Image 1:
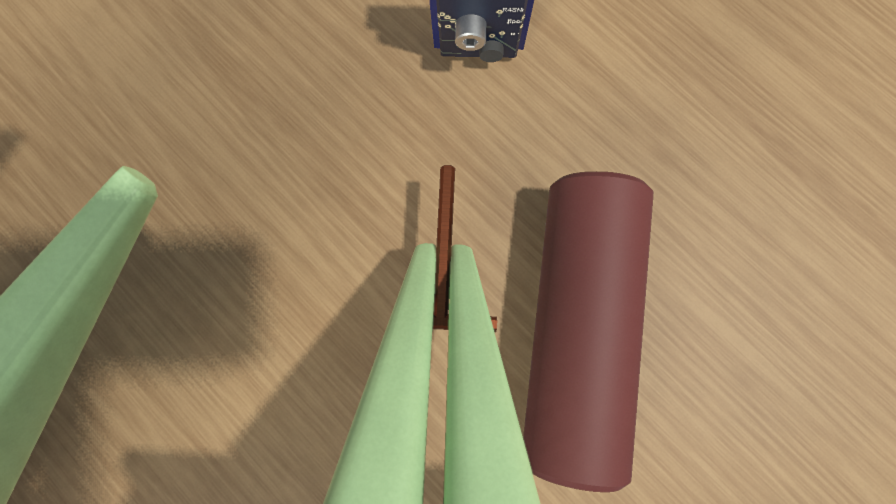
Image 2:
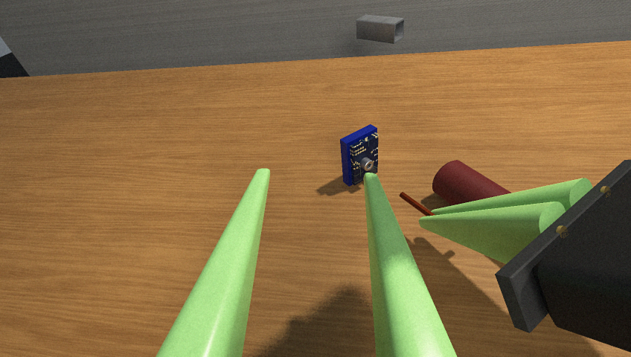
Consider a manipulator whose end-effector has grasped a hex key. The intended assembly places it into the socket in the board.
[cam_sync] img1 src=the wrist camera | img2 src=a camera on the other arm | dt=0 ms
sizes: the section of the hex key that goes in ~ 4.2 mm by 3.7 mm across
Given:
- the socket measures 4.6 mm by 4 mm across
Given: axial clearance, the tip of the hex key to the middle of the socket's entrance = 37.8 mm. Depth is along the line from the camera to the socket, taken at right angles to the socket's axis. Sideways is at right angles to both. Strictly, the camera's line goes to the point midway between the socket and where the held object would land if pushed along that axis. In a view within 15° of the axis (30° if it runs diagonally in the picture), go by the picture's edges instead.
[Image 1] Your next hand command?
Roll the hex key 3° anticlockwise, as seen from its tail end. Move the hex key 5.0 mm to the right and 0.7 mm further from the camera. Then guide it straight in.
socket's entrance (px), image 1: (470, 43)
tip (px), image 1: (447, 166)
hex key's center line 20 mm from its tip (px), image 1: (444, 236)
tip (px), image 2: (401, 194)
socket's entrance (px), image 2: (369, 166)
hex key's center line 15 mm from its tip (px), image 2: (418, 206)
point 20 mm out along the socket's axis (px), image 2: (387, 178)
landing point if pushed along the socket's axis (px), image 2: (364, 167)
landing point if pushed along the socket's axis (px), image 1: (453, 41)
